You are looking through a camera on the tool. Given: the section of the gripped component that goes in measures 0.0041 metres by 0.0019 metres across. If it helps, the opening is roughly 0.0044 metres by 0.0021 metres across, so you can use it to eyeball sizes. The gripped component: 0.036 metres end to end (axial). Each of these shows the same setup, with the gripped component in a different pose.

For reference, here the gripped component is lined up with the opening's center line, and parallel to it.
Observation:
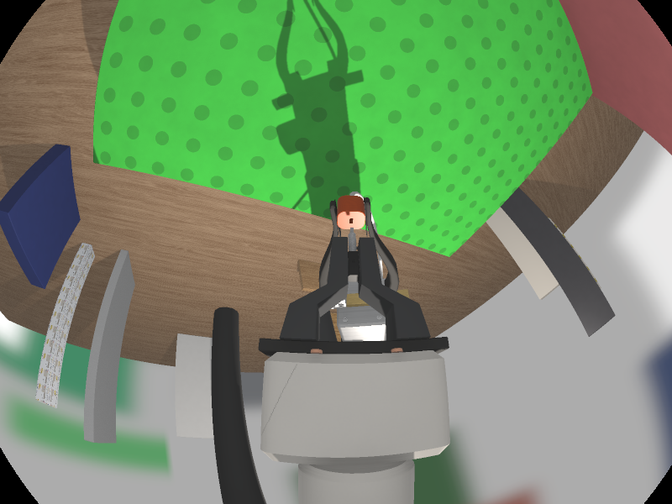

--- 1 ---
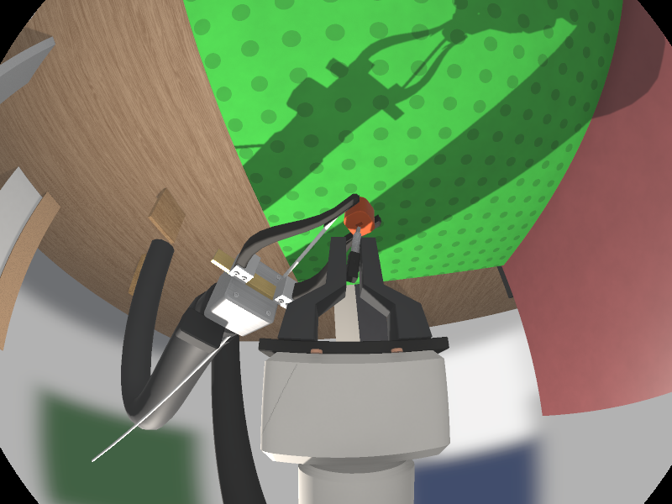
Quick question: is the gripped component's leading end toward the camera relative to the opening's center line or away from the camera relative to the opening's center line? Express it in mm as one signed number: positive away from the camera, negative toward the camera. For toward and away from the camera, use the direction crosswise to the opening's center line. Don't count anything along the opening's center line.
2.9
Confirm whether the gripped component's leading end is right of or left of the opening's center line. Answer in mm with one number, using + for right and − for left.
-0.5
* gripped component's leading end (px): [358, 228]
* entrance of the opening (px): [359, 224]
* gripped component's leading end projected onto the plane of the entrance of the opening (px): [358, 228]
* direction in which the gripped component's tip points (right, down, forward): [0.15, -0.80, 0.58]

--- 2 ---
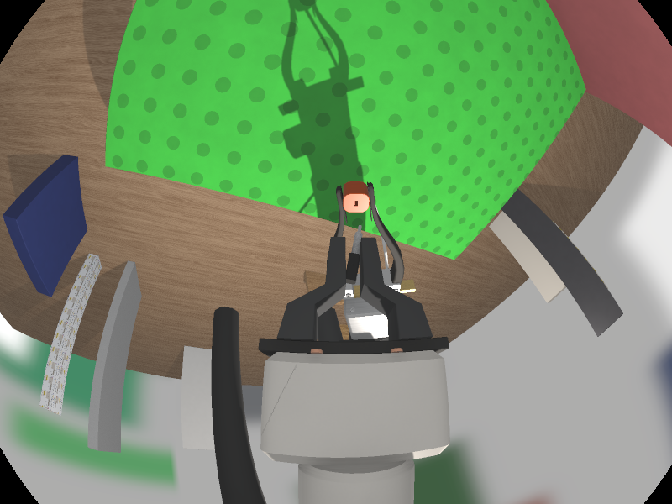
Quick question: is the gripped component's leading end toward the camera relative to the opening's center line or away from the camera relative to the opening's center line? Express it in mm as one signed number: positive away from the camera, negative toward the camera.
-0.2
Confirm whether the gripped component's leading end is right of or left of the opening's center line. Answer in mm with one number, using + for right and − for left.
1.0
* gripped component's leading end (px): [360, 227]
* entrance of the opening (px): [356, 203]
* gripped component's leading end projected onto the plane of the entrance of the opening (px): [357, 203]
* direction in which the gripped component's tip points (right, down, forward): [0.19, -0.86, 0.47]

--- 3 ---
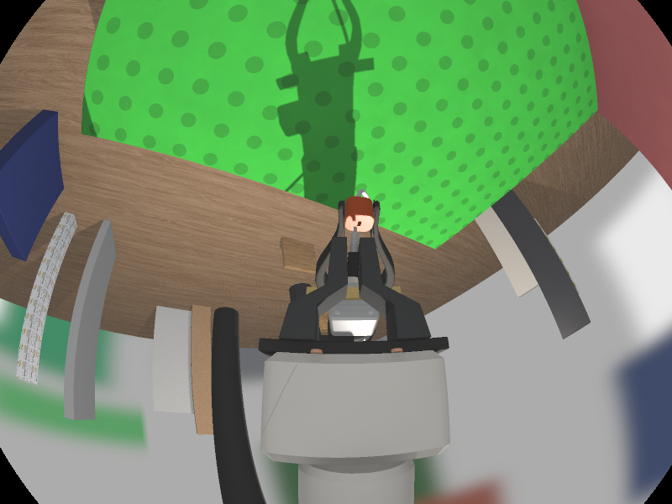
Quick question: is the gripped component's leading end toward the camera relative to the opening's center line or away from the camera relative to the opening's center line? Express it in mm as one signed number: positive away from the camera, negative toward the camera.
-0.5
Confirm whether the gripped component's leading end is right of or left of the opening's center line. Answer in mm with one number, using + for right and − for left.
-2.6
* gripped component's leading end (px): [355, 228]
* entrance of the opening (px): [359, 223]
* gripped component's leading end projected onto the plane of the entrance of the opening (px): [355, 223]
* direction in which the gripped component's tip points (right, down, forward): [0.08, -0.81, 0.59]

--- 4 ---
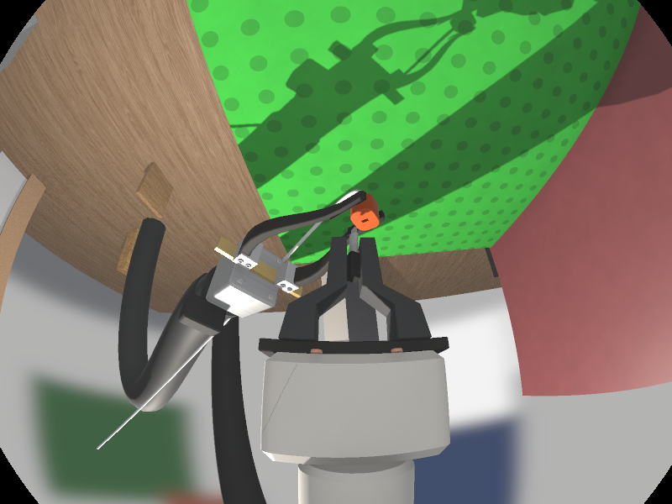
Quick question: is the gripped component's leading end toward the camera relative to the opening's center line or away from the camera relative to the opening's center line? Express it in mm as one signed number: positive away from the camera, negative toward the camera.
-1.1
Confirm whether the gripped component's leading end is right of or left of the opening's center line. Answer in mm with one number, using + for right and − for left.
-6.7
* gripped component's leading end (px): [354, 229]
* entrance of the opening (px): [365, 220]
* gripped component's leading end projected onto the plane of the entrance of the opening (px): [354, 219]
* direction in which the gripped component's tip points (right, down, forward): [0.05, -0.79, 0.61]

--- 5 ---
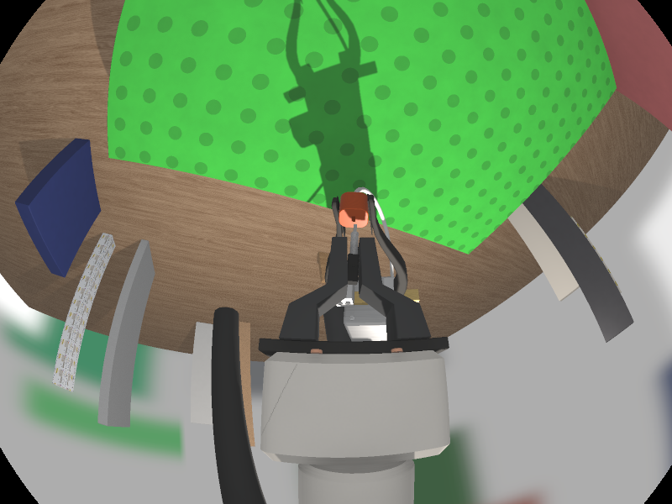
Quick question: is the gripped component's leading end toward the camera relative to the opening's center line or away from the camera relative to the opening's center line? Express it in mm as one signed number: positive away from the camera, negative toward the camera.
2.2
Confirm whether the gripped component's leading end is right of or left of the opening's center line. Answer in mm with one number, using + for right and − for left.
1.3
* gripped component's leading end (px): [355, 226]
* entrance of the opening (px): [353, 218]
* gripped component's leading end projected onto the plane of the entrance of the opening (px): [355, 221]
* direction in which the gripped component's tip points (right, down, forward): [0.07, -0.90, 0.43]
